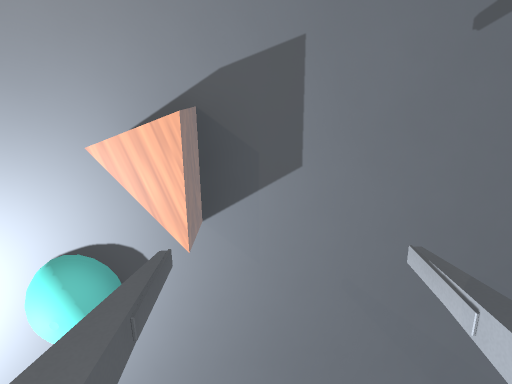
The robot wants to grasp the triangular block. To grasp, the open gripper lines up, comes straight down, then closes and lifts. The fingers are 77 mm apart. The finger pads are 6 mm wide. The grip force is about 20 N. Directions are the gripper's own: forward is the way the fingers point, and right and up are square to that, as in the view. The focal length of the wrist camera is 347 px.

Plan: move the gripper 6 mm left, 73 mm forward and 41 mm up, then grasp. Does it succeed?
No.

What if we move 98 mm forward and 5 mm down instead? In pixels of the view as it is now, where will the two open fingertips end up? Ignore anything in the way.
[210, 190] and [338, 188]

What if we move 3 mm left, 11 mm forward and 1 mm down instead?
[170, 246] and [384, 242]

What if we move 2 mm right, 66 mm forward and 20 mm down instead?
[209, 234] and [355, 232]

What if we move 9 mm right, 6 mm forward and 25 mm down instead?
[207, 310] and [419, 307]

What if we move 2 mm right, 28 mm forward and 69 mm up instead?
[180, 42] and [401, 38]

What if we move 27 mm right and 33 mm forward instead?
[254, 220] and [439, 217]

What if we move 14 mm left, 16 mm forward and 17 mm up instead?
[139, 193] and [355, 190]

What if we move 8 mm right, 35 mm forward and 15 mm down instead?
[212, 251] and [389, 248]
